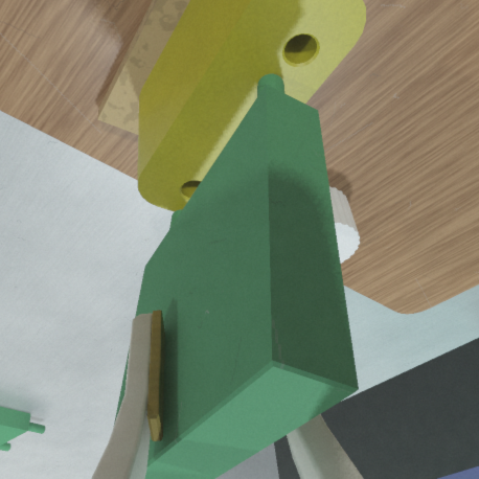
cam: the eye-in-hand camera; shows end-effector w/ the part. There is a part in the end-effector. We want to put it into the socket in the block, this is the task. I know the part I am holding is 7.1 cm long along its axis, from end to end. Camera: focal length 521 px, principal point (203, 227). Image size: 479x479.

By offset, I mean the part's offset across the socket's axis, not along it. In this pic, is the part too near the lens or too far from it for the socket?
Too far

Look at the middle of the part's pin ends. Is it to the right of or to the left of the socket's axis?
left

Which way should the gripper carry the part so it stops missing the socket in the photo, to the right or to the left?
It should carry it to the right.

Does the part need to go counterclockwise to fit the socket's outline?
No

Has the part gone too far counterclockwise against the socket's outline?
Yes

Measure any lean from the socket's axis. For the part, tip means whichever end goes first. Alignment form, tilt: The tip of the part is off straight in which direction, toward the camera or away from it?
The tip is off straight by 6° away from the camera.

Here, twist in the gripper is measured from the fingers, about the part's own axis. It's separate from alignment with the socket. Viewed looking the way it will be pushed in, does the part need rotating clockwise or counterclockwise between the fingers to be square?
counterclockwise

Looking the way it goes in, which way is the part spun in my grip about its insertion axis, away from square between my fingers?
Clockwise

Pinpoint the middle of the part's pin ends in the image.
(221, 157)

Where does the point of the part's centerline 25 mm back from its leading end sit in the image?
(215, 233)

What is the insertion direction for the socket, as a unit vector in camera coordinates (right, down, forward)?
[-0.07, -0.77, 0.64]

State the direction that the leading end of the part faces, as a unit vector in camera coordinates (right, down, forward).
[0.07, -0.72, 0.70]

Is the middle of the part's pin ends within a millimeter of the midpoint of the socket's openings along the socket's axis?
yes

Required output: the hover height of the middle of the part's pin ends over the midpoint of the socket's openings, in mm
1

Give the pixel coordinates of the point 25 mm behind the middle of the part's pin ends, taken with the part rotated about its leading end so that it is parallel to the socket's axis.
(231, 239)

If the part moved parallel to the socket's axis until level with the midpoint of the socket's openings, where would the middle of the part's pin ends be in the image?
(220, 155)
